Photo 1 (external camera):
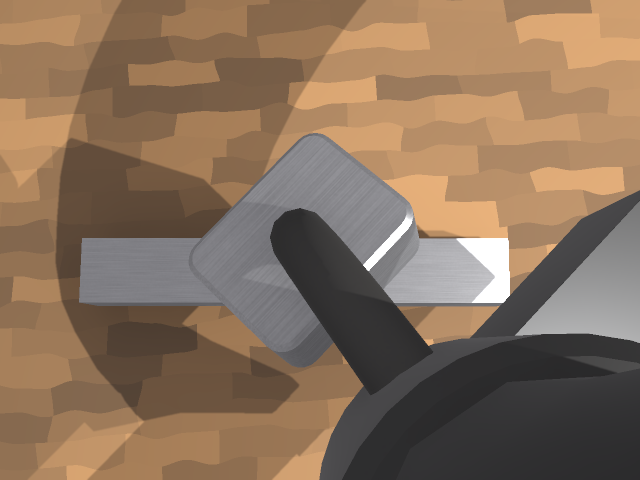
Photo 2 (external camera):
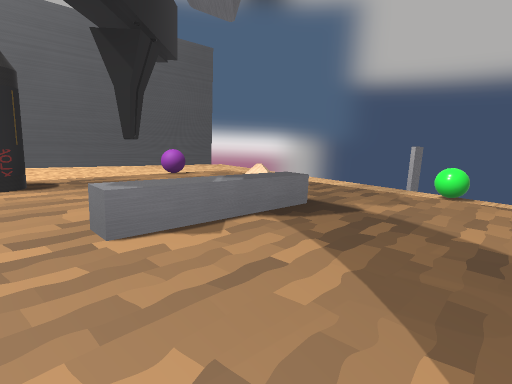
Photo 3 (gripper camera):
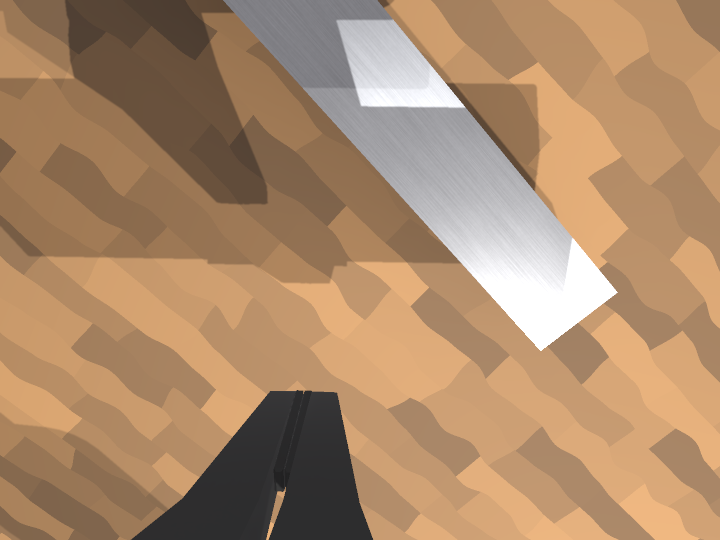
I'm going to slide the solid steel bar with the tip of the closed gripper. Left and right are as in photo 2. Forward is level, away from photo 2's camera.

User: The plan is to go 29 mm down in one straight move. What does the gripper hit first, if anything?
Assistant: Nothing
